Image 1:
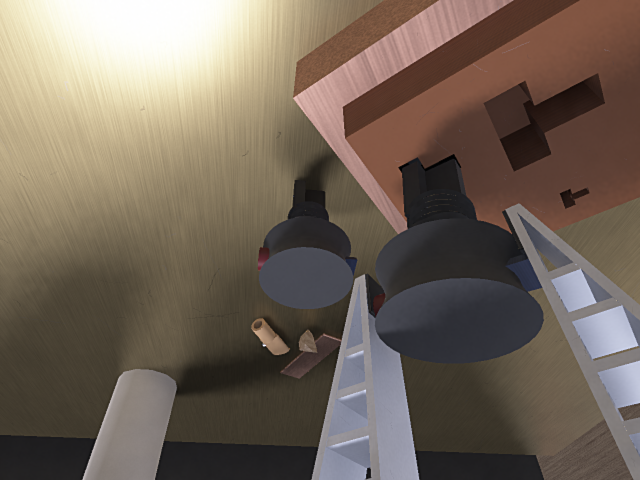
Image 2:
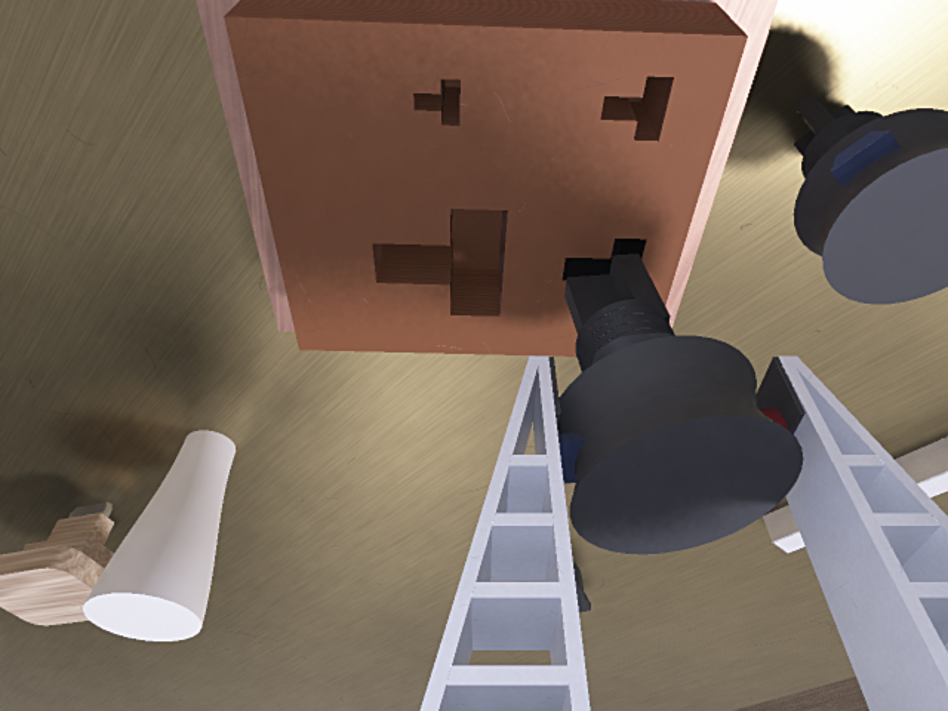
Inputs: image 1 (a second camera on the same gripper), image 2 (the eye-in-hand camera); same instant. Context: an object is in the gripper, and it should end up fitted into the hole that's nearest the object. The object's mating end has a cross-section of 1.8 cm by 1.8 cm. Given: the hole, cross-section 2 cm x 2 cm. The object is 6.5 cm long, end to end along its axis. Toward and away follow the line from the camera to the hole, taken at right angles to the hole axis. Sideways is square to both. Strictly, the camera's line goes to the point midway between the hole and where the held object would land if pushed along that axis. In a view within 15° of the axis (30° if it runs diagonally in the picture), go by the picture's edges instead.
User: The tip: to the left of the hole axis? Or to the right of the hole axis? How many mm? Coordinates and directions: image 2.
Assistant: 1.5 mm left

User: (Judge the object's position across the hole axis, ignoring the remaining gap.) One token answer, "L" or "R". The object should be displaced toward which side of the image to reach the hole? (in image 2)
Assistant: R
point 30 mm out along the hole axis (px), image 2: [619, 347]
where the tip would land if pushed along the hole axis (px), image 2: [596, 275]

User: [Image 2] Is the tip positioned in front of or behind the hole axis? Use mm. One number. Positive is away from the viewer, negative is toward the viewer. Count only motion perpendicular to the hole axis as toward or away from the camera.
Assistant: 1.6
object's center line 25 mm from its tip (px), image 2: [624, 347]
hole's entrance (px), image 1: [433, 173]
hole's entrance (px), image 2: [601, 270]
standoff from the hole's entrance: 3.2 mm
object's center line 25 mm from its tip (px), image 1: [441, 220]
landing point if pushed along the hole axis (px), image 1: [433, 168]
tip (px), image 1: [434, 173]

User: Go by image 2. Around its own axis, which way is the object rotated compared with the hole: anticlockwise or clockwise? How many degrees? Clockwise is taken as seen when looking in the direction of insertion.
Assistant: 2 degrees anticlockwise
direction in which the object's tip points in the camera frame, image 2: [-0.11, -0.69, 0.72]
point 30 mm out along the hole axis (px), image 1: [450, 225]

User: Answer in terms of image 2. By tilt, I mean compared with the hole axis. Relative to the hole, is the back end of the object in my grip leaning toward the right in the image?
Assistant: Yes

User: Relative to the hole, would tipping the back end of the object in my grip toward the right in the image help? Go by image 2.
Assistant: No
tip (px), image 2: [598, 283]
